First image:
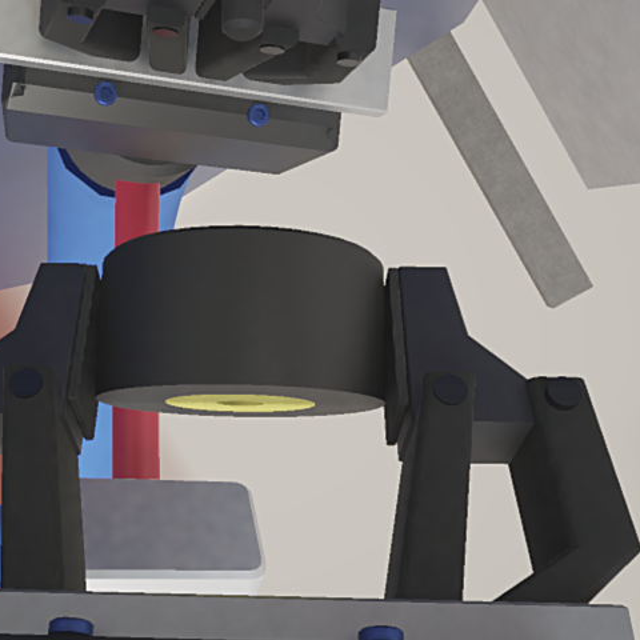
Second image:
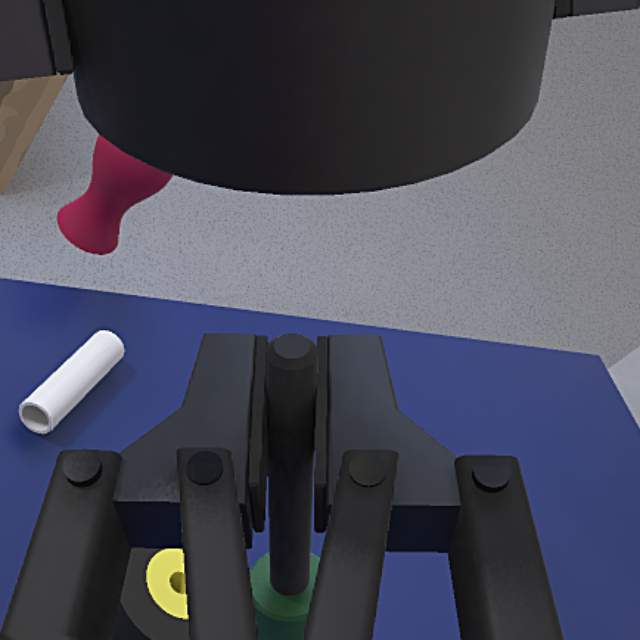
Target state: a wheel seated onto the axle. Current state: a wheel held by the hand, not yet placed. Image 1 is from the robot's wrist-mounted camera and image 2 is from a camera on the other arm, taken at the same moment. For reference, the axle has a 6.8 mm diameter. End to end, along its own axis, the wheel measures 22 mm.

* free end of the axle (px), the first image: (242, 34)
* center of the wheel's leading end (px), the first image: (242, 267)
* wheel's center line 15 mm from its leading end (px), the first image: (241, 360)
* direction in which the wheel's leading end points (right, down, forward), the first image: [0.02, -0.98, 0.18]
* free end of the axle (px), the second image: (291, 345)
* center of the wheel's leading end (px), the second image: (308, 81)
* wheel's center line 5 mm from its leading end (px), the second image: (308, 30)
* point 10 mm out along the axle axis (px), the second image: (292, 286)
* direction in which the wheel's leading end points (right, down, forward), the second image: [0.00, 0.74, 0.67]
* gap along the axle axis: 0.038 m
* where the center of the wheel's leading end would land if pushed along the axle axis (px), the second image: (302, 354)
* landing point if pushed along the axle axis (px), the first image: (247, 40)
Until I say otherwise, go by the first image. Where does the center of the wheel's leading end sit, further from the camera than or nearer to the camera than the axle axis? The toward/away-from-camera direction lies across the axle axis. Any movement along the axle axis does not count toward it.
further
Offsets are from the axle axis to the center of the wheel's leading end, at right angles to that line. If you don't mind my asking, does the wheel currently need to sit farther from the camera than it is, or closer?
closer
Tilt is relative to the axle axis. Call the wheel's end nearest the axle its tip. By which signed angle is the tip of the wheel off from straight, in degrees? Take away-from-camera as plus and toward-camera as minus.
+4°
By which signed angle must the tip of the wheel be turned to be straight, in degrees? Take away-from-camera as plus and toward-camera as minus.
-4°
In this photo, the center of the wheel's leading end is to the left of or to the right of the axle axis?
right
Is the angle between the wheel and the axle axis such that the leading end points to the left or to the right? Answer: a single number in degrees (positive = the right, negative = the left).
0
